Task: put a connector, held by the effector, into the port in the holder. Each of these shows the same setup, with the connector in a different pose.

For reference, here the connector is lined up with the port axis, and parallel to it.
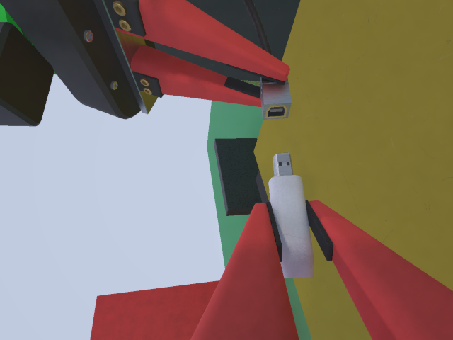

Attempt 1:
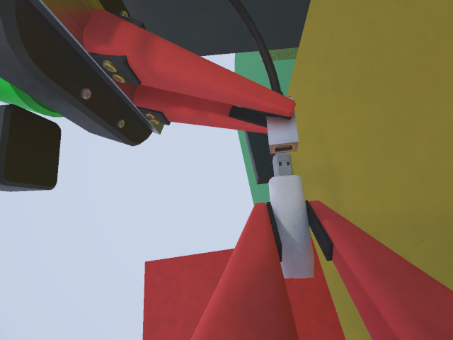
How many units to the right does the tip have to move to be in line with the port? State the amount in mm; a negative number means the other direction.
1.2
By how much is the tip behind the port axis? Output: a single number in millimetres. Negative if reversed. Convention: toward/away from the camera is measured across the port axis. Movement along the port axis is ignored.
-2.3
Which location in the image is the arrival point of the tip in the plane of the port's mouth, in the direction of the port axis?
[280, 146]

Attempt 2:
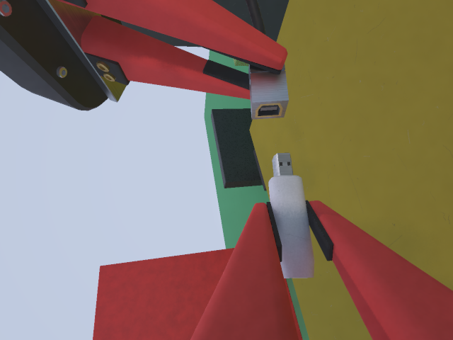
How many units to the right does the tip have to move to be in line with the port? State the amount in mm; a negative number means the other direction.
-3.6
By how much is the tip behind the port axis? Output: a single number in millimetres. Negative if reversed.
24.9
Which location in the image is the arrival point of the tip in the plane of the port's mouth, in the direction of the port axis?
[279, 135]

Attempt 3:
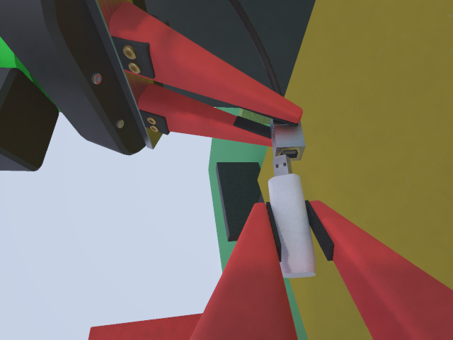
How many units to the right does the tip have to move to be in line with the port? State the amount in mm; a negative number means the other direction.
4.2
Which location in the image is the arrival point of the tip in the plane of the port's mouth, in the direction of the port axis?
[280, 154]

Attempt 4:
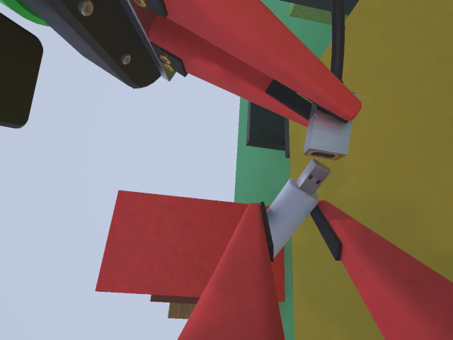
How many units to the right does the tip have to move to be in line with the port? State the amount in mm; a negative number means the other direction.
-0.3
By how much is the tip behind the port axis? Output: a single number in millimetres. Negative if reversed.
2.4
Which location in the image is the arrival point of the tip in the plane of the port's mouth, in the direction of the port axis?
[323, 156]

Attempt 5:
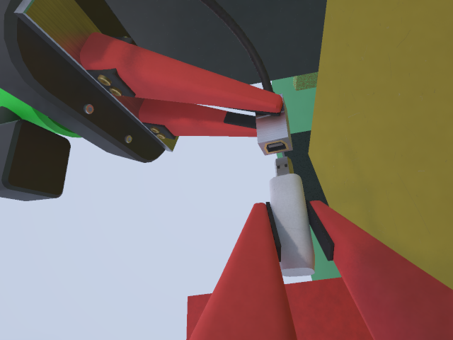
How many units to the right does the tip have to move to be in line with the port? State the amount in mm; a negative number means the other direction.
-2.5
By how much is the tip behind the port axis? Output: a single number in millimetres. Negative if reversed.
12.3
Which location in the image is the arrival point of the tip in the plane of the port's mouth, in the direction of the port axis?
[282, 158]
